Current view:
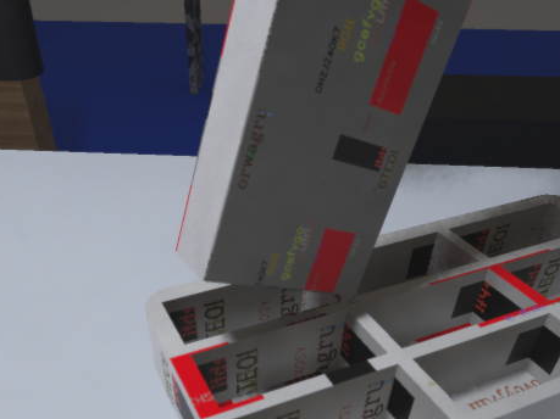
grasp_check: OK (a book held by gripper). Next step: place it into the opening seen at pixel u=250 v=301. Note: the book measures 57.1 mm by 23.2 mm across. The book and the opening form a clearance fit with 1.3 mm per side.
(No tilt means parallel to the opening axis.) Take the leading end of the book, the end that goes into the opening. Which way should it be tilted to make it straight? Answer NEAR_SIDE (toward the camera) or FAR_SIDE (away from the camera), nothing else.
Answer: FAR_SIDE
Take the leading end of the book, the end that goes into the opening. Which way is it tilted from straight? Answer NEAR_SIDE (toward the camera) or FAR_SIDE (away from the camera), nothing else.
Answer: NEAR_SIDE
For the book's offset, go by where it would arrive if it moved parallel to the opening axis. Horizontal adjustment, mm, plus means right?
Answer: -6.0 mm
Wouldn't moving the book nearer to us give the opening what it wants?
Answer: No
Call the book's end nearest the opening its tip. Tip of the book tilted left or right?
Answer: Left
